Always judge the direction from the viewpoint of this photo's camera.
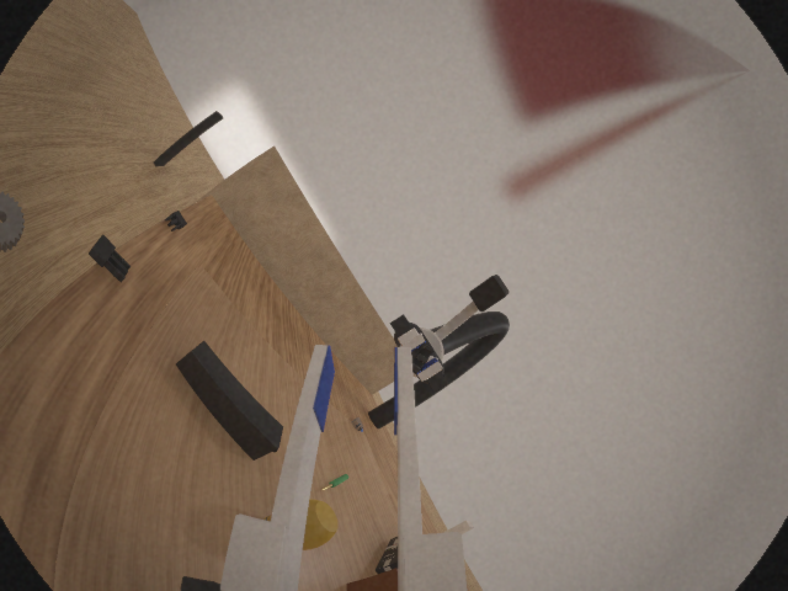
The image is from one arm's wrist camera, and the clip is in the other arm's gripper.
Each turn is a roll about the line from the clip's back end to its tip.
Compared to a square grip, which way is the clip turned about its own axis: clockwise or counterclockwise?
counterclockwise
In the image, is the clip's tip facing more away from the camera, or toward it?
toward
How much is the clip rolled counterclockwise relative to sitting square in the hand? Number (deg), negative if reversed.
+21.5
